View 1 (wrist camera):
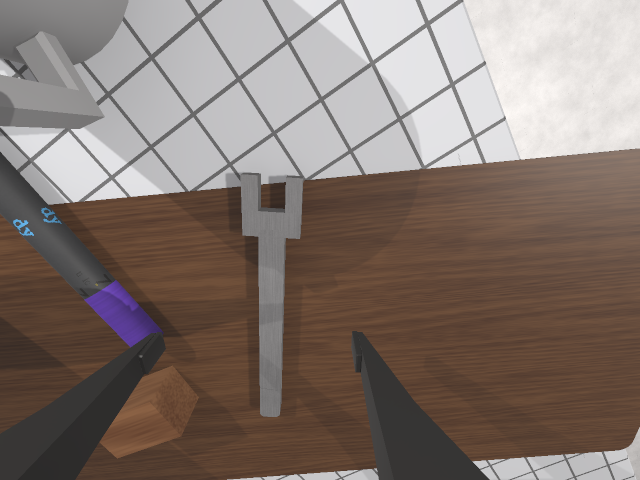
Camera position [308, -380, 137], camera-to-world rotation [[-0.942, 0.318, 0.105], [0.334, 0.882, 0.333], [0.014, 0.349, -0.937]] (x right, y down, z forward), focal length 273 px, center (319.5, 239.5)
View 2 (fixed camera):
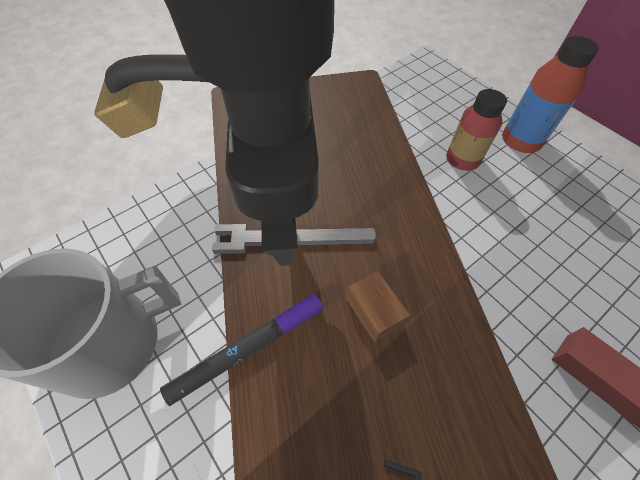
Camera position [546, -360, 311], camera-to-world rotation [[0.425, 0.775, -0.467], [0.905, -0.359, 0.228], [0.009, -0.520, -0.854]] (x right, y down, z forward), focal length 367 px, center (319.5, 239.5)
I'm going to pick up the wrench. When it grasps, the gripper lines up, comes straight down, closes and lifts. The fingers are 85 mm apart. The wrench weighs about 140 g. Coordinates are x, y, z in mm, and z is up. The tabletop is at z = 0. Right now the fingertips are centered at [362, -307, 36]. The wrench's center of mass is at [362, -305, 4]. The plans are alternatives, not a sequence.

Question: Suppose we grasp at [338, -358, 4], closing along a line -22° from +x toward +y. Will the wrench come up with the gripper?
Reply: Yes

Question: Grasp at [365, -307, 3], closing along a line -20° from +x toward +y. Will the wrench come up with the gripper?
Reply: Yes.

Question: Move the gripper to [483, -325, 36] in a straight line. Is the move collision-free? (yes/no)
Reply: yes

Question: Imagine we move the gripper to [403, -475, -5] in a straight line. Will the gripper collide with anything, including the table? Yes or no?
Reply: Yes
